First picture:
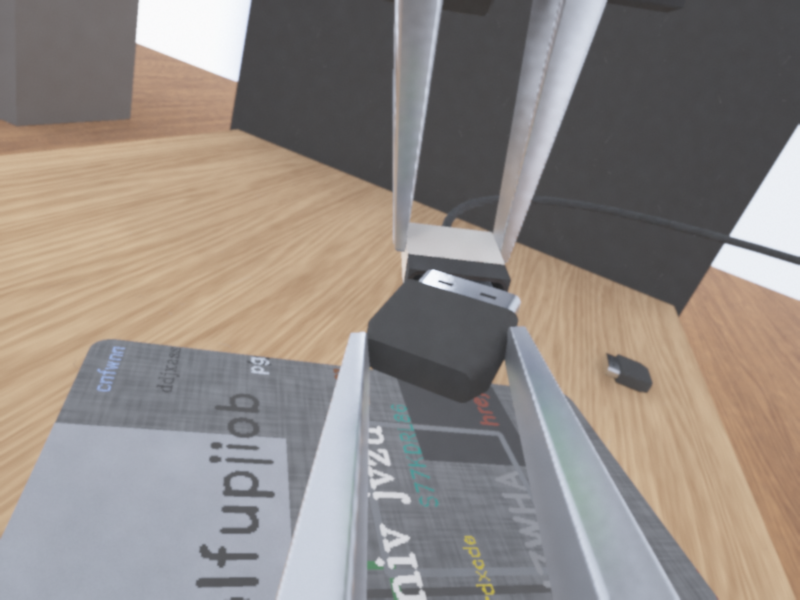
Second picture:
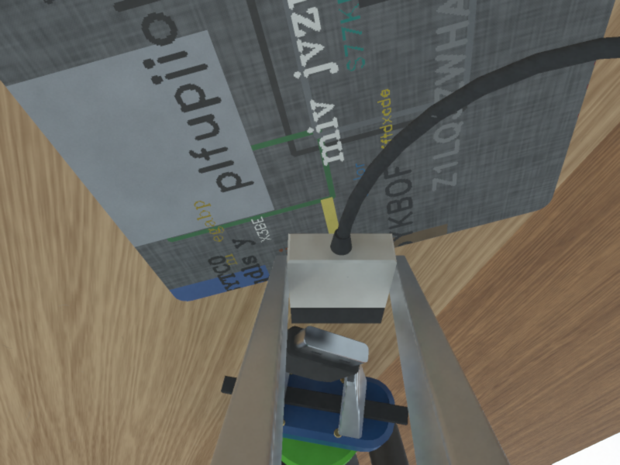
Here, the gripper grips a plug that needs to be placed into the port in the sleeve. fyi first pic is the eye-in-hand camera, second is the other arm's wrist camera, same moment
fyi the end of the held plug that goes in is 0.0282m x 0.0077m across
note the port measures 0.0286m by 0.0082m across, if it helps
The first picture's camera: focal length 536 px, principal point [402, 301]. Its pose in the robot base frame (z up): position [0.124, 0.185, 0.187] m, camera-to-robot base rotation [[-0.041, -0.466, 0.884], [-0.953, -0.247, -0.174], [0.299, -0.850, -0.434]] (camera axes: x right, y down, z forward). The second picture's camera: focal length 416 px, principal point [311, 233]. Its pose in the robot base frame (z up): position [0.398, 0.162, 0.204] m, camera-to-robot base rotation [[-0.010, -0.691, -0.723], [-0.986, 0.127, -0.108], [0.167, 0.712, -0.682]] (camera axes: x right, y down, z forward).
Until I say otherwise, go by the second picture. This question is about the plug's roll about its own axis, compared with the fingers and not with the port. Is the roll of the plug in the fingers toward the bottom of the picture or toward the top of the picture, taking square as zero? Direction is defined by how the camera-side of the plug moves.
down
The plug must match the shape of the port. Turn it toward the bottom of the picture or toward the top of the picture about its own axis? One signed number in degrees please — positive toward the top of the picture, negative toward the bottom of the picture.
-6
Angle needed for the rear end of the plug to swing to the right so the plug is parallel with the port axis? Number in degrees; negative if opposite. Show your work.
Leading end at [337, 344]
30 mm back along its center line: [301, 360]
If it were straight, that would be at [334, 375]
The difference has a component of 33.7 px to the left
At about 2.33 px/mm, that's 33.7 / 2.33 = 14.5 mm
Its rear end leans asin(14.5 / 30) = 29° that way, so its leading end points to the right
=> 29
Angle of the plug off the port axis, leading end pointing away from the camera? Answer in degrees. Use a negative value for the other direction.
-7
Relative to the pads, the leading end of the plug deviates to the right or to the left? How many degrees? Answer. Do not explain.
right, 29°
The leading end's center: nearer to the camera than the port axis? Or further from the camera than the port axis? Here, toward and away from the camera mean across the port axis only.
nearer
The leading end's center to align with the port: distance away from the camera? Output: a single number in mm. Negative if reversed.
6.9
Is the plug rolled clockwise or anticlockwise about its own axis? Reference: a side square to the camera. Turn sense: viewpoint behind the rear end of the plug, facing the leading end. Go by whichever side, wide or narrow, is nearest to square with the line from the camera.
anticlockwise
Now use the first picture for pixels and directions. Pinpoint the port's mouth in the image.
[457, 290]
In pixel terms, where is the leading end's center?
[471, 292]
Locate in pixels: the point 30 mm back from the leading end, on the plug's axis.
[424, 357]
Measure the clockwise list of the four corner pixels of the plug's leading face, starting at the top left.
[426, 267], [521, 295], [517, 318], [425, 289]
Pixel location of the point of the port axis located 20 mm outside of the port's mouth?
[465, 326]
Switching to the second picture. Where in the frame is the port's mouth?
[335, 309]
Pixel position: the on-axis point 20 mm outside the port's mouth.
[333, 335]
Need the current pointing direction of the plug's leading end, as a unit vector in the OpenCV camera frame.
[0.47, -0.44, -0.77]
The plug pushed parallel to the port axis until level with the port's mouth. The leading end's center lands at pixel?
[339, 327]
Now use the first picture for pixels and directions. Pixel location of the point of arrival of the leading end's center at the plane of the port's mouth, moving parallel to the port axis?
[465, 270]
